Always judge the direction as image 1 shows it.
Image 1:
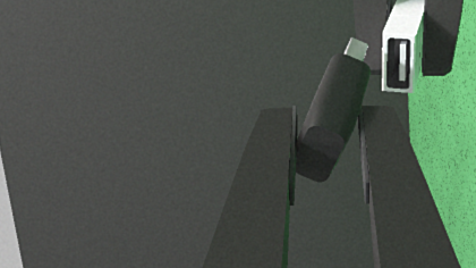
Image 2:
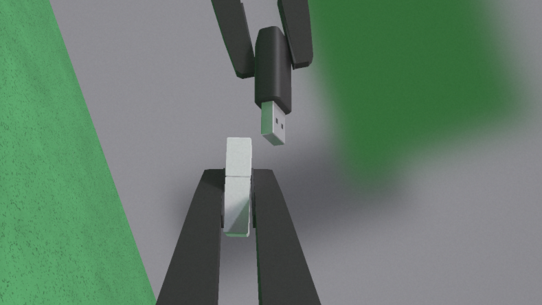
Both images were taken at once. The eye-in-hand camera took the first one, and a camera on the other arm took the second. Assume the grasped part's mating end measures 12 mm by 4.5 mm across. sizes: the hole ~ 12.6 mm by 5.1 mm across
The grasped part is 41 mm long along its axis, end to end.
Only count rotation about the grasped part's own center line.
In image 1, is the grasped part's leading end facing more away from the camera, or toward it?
Away
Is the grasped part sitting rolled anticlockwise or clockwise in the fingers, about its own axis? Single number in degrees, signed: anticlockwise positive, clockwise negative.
-22
